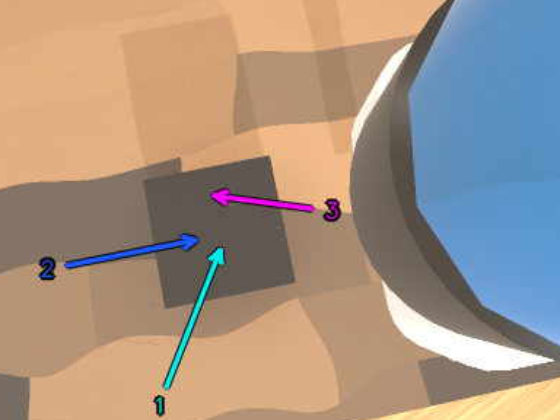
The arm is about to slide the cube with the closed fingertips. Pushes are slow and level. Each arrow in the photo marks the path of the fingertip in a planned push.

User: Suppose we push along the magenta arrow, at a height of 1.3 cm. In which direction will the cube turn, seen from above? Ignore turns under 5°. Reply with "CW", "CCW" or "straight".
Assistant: CCW
